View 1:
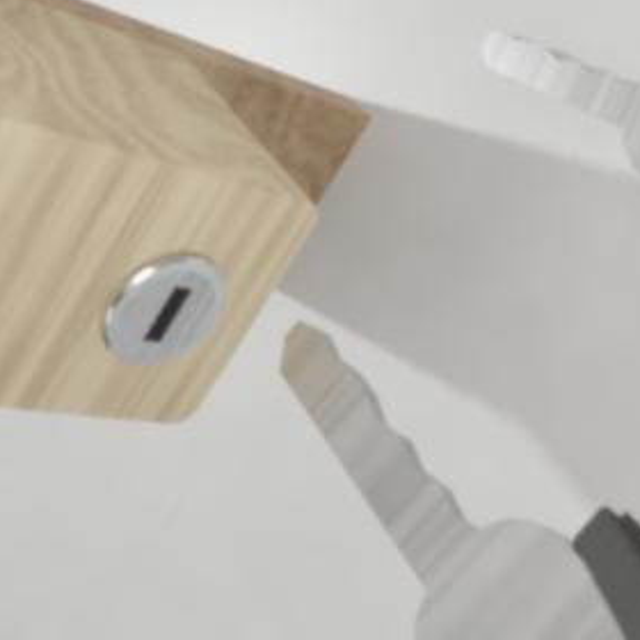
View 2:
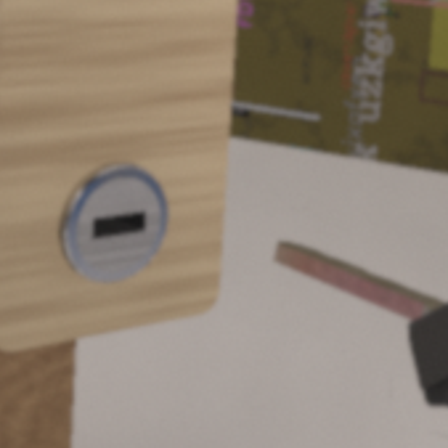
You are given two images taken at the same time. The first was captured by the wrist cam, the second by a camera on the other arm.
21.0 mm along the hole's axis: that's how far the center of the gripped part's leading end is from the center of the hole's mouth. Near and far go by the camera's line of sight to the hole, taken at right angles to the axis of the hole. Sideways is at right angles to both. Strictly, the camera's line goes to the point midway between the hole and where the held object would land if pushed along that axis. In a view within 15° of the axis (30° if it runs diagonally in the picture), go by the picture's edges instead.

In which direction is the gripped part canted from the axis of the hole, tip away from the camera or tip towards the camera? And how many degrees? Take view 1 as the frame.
1° away

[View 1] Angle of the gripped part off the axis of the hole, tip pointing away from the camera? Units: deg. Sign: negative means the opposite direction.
1

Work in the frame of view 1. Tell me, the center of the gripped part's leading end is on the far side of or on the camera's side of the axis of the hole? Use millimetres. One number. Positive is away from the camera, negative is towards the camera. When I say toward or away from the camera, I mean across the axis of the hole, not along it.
-8

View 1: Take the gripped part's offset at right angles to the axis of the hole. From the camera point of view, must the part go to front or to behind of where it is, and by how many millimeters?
To behind, 8 mm

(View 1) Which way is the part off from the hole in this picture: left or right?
right

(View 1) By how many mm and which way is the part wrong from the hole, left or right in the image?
12 mm right

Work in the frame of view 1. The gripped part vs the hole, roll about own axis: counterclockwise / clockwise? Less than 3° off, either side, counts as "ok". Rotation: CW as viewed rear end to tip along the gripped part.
Clockwise

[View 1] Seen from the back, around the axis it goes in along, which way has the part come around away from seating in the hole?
Clockwise
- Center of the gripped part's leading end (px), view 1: (297, 331)
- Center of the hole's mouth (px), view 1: (167, 314)
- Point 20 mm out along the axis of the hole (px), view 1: (234, 422)
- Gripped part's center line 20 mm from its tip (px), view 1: (387, 456)
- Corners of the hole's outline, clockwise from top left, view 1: (175, 285), (193, 288), (159, 342), (141, 340)
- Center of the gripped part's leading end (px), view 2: (284, 250)
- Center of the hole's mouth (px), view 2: (119, 224)
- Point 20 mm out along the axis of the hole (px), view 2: (195, 264)
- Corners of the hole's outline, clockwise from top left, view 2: (92, 218), (145, 210), (144, 231), (91, 239)
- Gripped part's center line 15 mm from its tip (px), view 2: (353, 278)
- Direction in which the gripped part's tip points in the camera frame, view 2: [-0.58, -0.14, 0.80]
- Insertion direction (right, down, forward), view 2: [-0.58, -0.16, 0.80]
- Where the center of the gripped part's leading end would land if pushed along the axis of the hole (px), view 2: (200, 211)
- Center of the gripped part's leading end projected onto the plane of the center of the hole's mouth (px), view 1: (219, 226)
